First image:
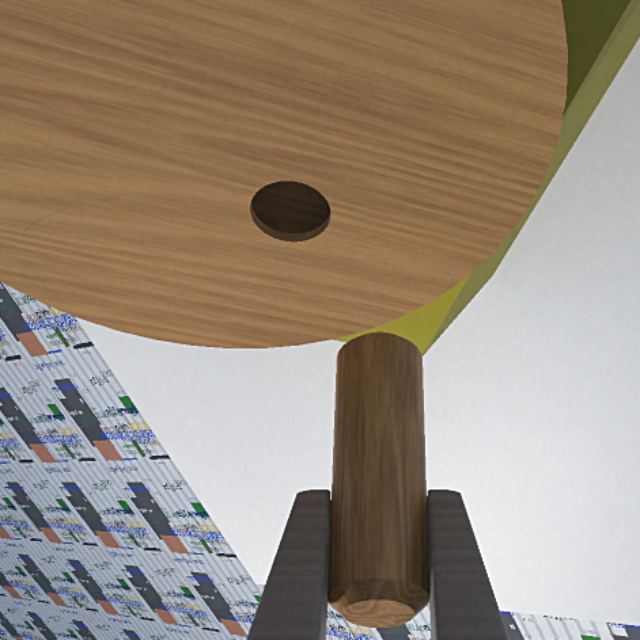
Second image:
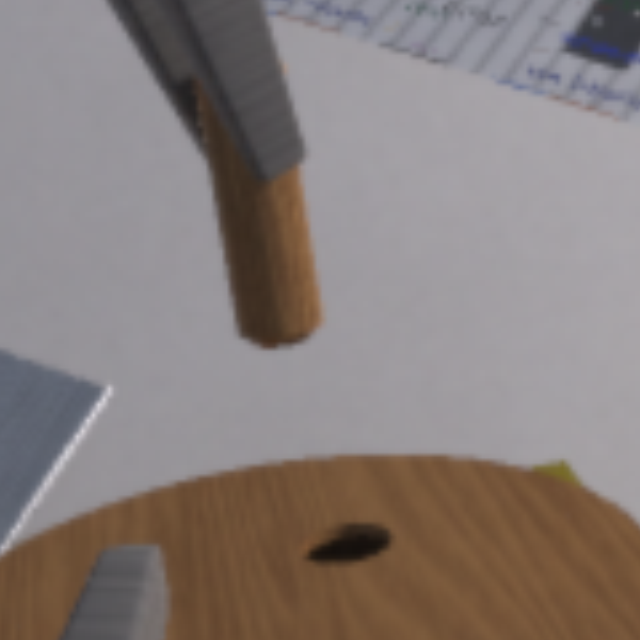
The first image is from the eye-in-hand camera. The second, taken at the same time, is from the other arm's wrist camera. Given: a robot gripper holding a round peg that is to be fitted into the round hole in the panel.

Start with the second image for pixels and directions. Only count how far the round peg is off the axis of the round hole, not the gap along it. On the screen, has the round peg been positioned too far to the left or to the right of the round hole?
It has been positioned too far to the left.

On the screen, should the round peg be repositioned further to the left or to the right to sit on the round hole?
It should be repositioned further to the right.

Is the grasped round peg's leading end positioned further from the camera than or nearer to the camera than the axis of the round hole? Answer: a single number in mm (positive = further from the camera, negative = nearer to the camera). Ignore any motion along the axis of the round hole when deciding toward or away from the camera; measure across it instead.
14.8

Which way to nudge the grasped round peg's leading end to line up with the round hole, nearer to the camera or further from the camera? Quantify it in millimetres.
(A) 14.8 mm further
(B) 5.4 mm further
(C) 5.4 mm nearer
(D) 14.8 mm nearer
D

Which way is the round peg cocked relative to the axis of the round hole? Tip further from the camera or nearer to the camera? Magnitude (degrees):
0°
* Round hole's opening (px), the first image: [290, 212]
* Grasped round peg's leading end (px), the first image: [379, 351]
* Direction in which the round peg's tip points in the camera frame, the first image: [-0.01, -0.83, 0.56]
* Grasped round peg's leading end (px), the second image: [282, 337]
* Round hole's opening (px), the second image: [346, 543]
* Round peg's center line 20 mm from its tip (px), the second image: [261, 211]
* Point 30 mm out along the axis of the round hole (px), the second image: [315, 357]
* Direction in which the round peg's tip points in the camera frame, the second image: [0.12, 0.92, 0.38]
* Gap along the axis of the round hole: 29.0 mm
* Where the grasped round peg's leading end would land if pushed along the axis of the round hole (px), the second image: [312, 509]
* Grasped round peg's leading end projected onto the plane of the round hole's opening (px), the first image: [380, 220]
